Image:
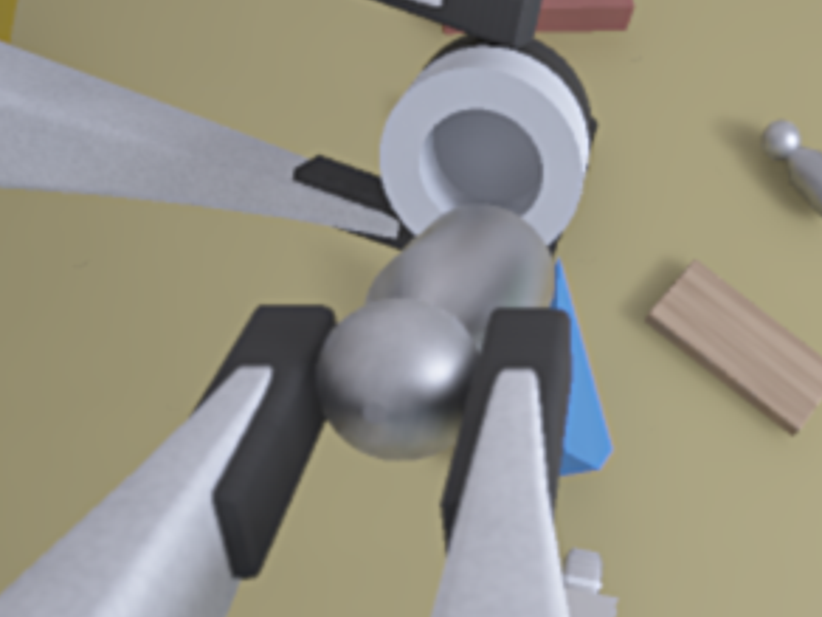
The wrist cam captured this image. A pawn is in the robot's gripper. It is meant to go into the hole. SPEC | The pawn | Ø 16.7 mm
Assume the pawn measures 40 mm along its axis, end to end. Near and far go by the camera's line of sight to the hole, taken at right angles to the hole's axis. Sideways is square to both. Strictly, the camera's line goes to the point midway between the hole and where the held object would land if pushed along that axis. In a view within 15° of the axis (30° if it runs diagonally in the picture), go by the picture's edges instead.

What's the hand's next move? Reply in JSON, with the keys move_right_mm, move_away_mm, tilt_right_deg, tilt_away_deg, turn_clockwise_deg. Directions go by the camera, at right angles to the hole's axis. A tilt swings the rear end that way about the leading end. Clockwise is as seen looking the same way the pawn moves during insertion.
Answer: {"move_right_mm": -5.0, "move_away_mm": -0.8, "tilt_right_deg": 7, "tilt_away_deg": 4, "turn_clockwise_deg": 0}
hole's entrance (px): [481, 170]
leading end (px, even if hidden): [485, 273]
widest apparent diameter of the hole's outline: 127 px
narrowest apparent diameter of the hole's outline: 115 px
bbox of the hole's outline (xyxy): [419, 109, 543, 228]
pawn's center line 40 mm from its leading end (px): [375, 413]
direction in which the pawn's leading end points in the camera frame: [0.09, -0.41, 0.91]
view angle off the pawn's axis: 23°
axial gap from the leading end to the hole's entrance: 28.5 mm
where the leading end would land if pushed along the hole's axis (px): [514, 189]
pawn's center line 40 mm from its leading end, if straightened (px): [421, 458]
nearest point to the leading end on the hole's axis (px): [446, 251]
